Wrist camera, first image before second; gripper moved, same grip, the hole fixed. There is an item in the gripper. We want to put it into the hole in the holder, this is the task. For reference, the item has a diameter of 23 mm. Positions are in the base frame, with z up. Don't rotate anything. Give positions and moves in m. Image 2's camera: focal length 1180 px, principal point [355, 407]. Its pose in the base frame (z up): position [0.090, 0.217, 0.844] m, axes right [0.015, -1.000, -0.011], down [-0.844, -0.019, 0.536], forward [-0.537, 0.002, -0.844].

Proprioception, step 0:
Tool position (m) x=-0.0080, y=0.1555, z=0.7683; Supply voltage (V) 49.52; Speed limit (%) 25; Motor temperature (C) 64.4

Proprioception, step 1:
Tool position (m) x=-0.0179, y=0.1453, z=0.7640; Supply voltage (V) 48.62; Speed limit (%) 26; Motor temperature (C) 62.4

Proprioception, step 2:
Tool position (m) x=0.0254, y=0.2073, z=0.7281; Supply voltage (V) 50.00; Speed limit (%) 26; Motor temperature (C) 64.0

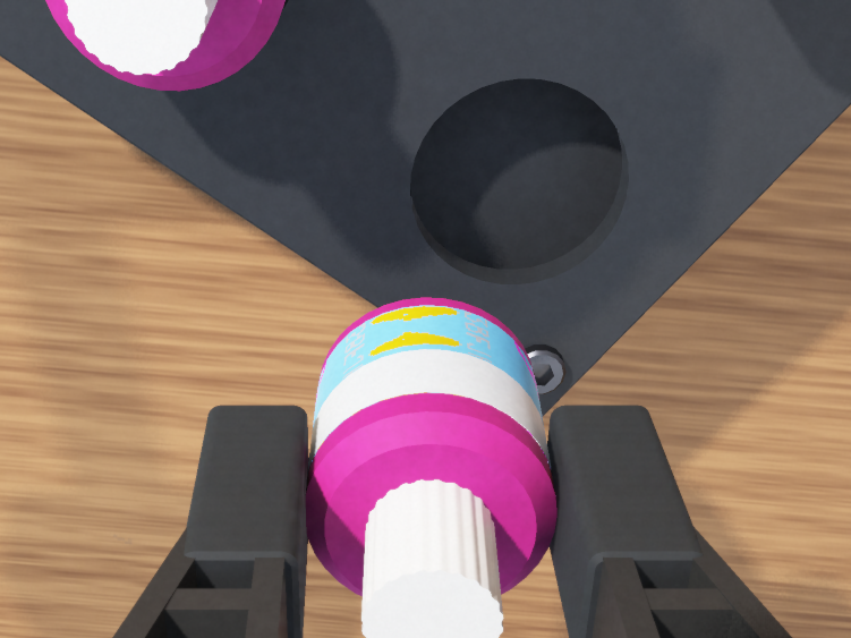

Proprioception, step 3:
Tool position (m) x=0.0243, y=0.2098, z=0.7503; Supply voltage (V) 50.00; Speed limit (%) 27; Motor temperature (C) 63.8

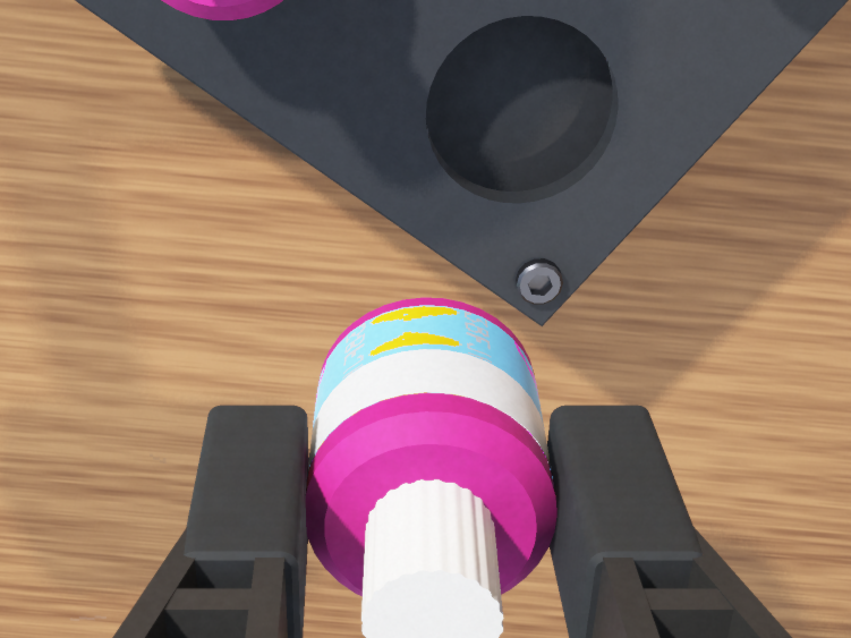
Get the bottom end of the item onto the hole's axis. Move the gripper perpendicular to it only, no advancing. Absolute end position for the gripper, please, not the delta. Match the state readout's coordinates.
x=0.0413, y=0.1969, z=0.7503

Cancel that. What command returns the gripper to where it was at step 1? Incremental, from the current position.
x=-0.0422, y=-0.0645, z=0.0137
